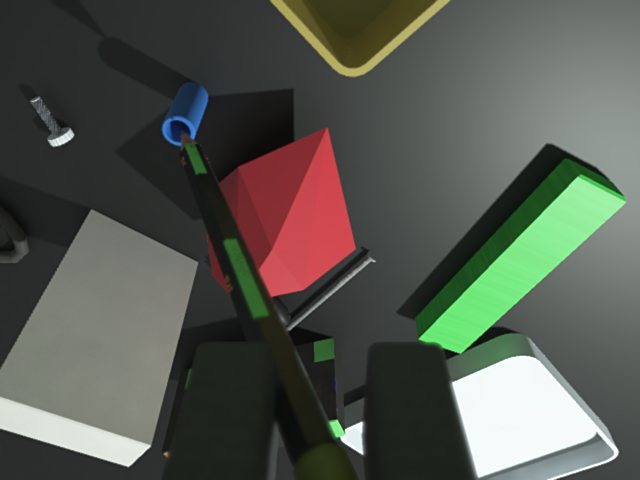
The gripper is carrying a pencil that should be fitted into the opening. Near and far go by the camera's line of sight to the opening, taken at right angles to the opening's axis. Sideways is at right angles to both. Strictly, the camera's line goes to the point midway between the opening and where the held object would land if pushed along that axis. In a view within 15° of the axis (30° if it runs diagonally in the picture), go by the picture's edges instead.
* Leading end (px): (182, 131)
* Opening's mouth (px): (178, 131)
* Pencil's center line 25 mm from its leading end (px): (195, 162)
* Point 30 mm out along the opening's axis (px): (157, 178)
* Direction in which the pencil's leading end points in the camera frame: [-0.36, -0.53, 0.77]
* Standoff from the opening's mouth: 4.4 mm
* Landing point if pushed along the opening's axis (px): (185, 125)

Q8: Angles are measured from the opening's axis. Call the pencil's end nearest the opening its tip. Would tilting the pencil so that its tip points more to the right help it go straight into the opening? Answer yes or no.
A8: yes

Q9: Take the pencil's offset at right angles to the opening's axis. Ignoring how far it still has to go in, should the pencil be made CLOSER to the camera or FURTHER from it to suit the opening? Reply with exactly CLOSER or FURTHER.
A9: FURTHER

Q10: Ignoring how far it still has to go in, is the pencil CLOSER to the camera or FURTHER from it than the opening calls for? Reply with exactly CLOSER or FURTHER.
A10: CLOSER

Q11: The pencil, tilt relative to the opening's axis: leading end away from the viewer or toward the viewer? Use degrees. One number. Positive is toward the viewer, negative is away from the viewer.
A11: -14

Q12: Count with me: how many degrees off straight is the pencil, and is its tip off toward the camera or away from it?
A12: 14 degrees, away from the camera.

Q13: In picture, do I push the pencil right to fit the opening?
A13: No

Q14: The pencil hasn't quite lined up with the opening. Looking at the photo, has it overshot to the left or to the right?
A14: It has overshot to the right.
